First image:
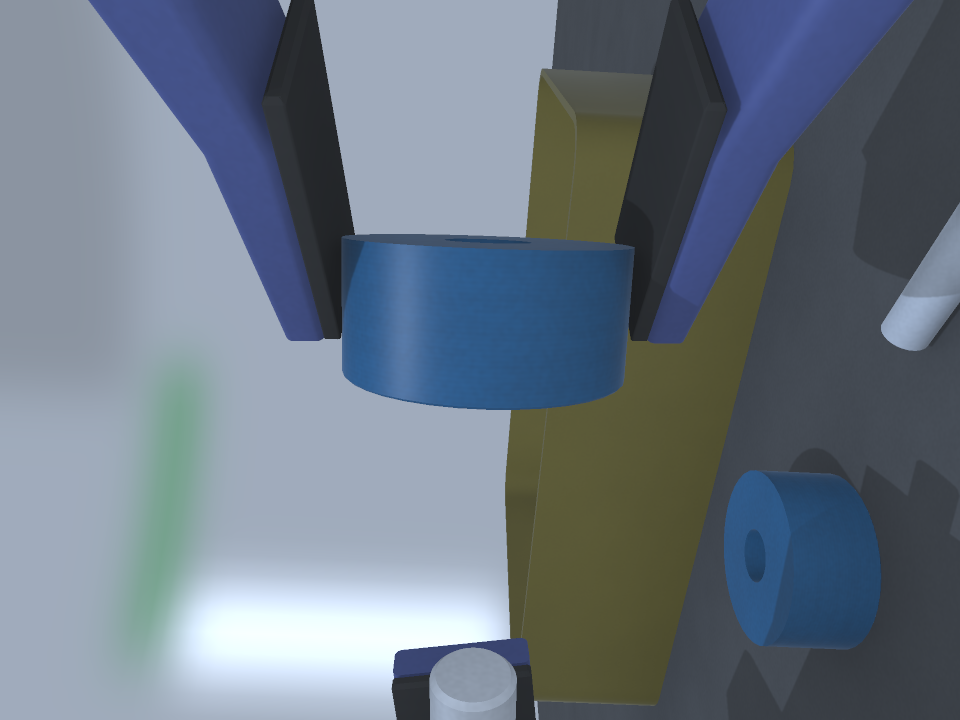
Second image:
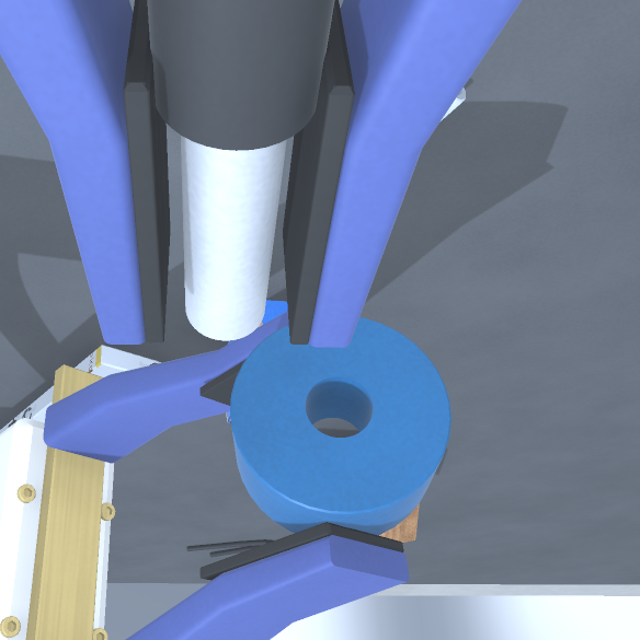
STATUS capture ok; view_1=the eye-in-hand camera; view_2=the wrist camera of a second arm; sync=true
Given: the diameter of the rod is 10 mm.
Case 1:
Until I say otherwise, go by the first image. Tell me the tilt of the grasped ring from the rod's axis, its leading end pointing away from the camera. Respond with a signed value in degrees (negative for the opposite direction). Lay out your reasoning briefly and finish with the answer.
If it were straight, the grasped ring would be seen about 72° from end-on
It's seen about 77° from end-on
Its tail end leans 77 - 72 = 5° farther from the camera, so its leading end points closer to the camera
Answer: -5
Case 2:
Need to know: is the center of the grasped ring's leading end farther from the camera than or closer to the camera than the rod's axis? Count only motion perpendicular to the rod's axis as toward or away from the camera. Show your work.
The first image: leading end at [483, 372], rod at [473, 673]
The second image: leading end at [339, 406], rod at [225, 309]
Let g be the gap along the axis, d the offset away from the first image's camera, and s the offset to the right in the first image
s ≈ 0.9 mm
In the first image it looks 35.2 mm out along the axis: 0.75 g + 0.66 d = 35.2
In the second image it looks 19.1 mm across the axis (right is positive): 1.0 d - 0.07 s = 19.1
Solving: g = 30.1 mm, d = 19.2 mm
Answer: Farther
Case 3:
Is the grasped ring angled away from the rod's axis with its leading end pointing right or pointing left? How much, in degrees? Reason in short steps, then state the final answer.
Leading end at [483, 372]
10 mm back along its center line: [486, 293]
If it were straight, that would be at [484, 295]
The difference has a component of 2.2 px right
At about 8.07 px/mm, that's 2.2 / 8.07 = 0.3 mm
Its tail end leans asin(0.3 / 10) = 2° that way, so its leading end points left
Answer: Left, 2°
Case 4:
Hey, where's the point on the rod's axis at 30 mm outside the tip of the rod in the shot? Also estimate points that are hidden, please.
[474, 431]
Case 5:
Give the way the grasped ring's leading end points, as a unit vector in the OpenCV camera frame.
[-0.04, 0.98, 0.21]
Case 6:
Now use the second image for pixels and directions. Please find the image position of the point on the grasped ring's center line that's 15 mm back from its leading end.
[333, 442]
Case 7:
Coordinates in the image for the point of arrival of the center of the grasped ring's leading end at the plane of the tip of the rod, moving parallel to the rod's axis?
[374, 301]
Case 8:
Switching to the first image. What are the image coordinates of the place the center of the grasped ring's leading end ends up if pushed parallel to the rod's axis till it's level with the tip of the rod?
[481, 574]
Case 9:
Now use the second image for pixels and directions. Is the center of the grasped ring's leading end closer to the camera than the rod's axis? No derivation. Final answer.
No
